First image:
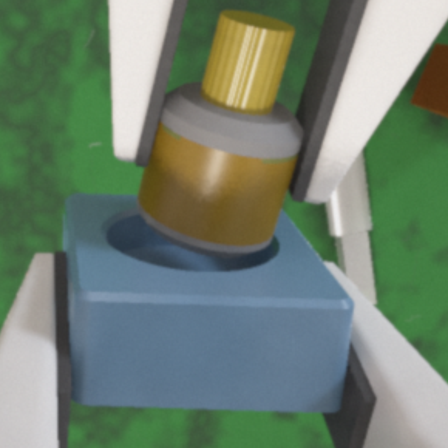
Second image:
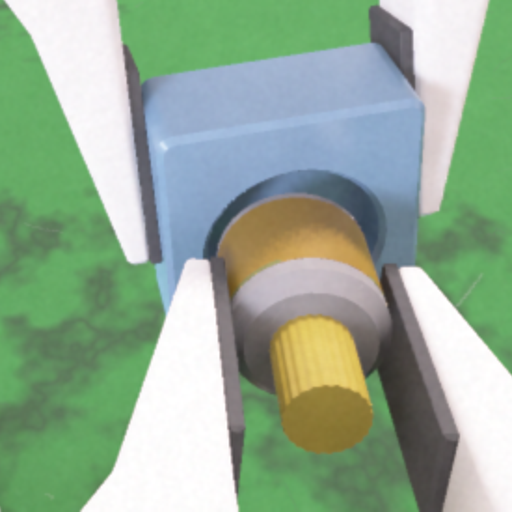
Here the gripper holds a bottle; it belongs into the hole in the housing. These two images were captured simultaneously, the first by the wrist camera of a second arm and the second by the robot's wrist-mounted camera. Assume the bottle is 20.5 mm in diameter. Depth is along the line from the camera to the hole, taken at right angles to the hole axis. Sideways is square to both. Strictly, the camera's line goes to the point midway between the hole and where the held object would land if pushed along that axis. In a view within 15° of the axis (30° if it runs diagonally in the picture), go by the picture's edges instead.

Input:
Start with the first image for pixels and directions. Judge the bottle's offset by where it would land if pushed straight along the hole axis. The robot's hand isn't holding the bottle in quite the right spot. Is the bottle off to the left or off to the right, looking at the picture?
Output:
It's off to the right.
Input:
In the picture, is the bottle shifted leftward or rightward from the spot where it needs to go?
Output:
It's shifted rightward.
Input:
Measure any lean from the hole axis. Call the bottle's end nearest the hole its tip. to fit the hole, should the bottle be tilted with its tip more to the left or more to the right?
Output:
right
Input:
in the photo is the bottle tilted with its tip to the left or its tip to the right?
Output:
left
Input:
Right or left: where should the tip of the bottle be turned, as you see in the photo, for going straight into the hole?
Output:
right
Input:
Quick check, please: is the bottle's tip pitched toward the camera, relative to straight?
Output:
No
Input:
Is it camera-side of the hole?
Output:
Yes.
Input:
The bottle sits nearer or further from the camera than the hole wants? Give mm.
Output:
Nearer, 1.2 mm.
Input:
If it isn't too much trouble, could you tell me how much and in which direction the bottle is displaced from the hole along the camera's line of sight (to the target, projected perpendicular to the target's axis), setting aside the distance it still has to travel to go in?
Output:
1.2 mm toward the camera
